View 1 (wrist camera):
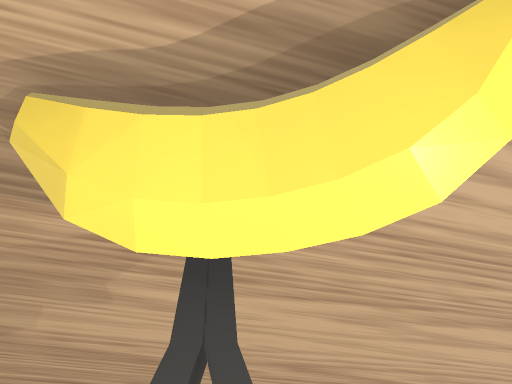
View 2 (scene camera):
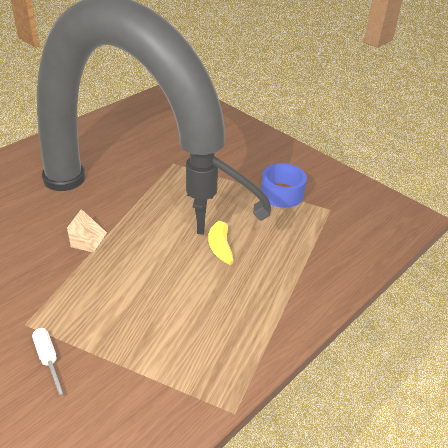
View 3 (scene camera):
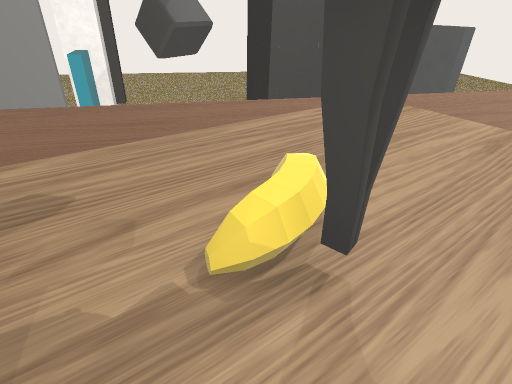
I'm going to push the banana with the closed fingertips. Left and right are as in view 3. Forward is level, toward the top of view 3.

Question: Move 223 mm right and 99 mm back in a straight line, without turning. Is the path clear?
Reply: No.
